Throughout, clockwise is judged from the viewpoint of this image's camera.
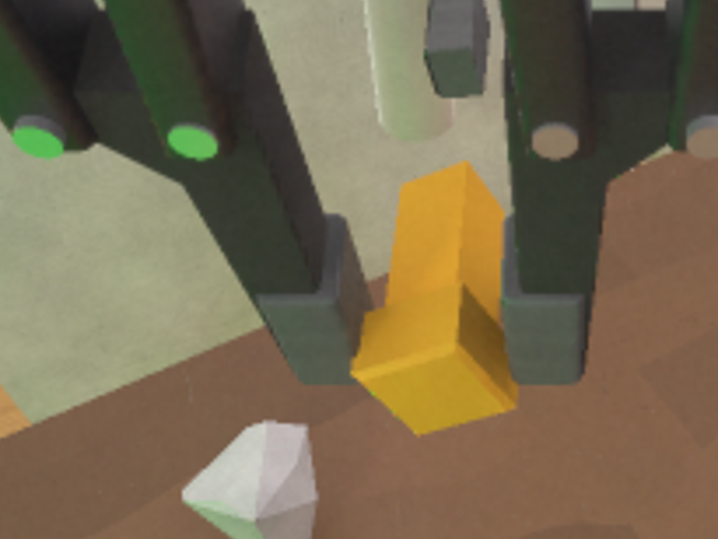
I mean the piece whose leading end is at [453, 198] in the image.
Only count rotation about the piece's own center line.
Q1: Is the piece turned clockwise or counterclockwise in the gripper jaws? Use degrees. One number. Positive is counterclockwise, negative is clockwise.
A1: +25
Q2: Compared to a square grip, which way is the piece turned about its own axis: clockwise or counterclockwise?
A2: counterclockwise
